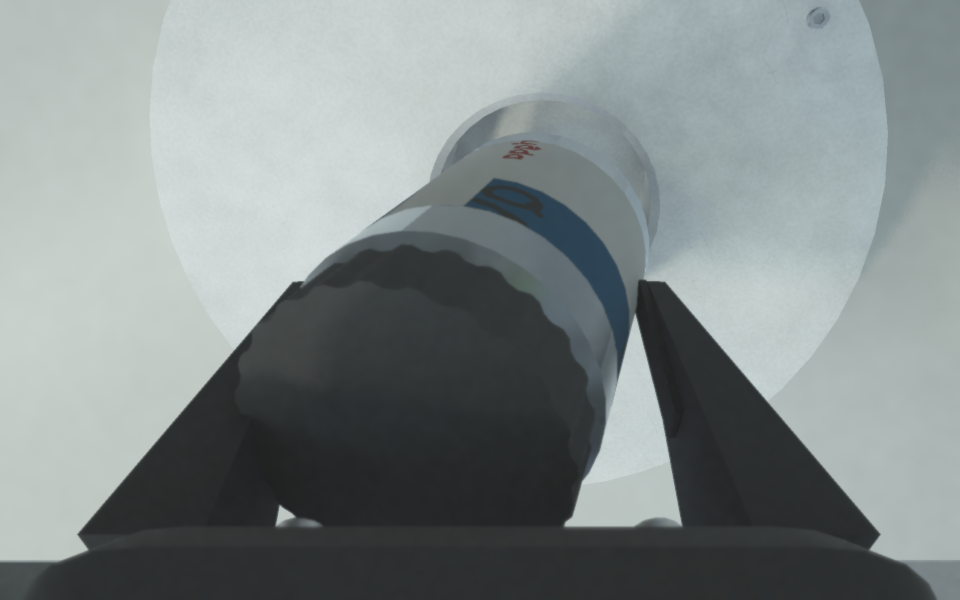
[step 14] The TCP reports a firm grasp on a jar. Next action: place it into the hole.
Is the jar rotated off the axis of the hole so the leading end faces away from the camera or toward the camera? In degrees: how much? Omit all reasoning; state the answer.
Away, 1 deg

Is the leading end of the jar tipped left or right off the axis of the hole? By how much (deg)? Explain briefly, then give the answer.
Leading end at [538, 240]
50 mm back along its center line: [467, 344]
If it were straight, that would be at [514, 360]
The difference has a component of 49.8 px left
At about 6.17 px/mm, that's 49.8 / 6.17 = 8.1 mm
Its back end leans asin(8.1 / 50) = 9° that way, so its leading end points right
Answer: Right, 9 deg

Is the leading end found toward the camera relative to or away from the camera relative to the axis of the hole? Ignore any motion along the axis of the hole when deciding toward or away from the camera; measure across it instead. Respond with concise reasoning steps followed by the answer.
Leading end at [538, 240], hole at [540, 211]
Gap along the axis ≈ 11.0 mm
Pushed straight in, it lands at [541, 222]
Its miss has a component of 10.9 px away from the camera
Scale that way ≈ 3.95 px/mm
Offset = 10.9 / 3.95 = 2.8 mm
Answer: Away
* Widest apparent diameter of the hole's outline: 215 px
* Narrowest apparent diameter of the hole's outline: 202 px
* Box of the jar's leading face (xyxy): [444, 141, 639, 330]
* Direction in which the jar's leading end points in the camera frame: [0.30, -0.41, 0.86]
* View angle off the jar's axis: 24 deg
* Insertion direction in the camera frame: [0.15, -0.47, 0.87]
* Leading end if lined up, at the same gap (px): [537, 228]
